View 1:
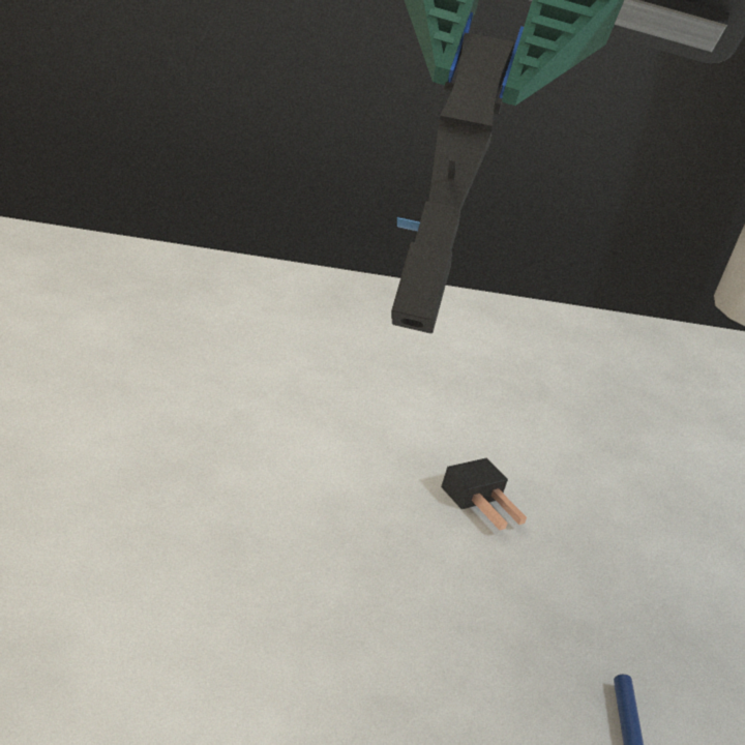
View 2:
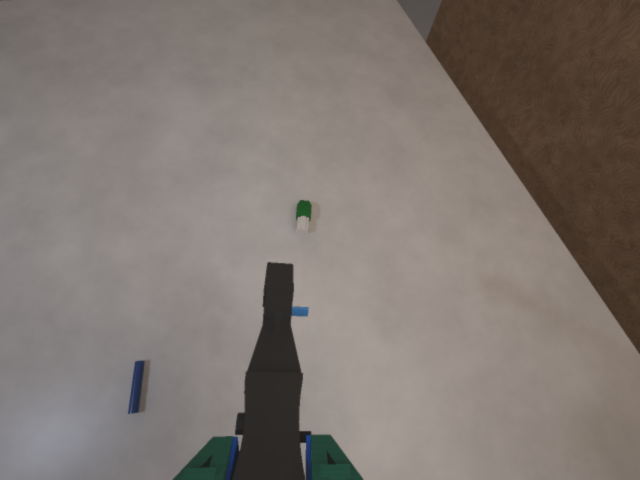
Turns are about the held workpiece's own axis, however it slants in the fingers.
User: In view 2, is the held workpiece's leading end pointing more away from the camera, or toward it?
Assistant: away

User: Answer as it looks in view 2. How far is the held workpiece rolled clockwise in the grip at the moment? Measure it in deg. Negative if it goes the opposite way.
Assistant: 5

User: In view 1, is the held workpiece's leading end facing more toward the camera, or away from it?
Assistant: toward

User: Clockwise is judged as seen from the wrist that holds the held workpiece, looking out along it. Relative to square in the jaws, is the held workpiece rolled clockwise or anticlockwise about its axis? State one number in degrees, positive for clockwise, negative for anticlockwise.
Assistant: 5
